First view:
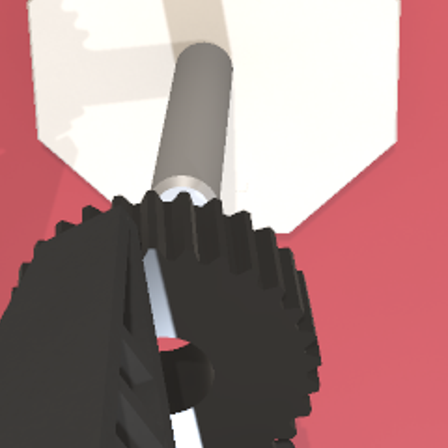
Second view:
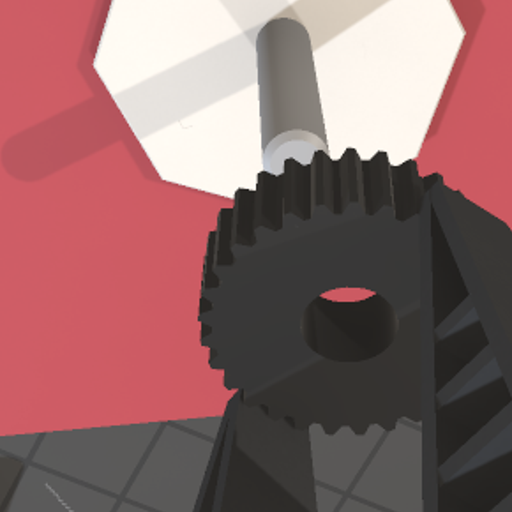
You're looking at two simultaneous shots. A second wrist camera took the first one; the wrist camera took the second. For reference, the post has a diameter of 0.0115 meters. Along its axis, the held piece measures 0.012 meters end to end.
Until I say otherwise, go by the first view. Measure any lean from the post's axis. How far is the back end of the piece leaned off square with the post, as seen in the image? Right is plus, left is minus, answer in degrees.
8°
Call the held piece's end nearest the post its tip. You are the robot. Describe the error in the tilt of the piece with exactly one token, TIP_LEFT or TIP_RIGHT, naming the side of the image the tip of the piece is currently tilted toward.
TIP_LEFT
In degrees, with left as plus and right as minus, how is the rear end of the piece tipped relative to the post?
-8°
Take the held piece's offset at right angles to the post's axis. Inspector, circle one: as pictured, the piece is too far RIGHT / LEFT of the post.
Left
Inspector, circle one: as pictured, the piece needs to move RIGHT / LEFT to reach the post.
Right
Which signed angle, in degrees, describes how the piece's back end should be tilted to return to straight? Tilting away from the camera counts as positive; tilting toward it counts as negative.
-5°
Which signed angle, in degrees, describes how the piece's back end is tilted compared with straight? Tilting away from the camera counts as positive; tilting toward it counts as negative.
+5°
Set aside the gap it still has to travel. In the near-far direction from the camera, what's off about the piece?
It's too near the camera.
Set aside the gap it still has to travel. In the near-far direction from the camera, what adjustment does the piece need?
Move it farther from the camera.
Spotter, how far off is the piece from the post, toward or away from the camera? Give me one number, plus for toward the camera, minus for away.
+5.7 mm
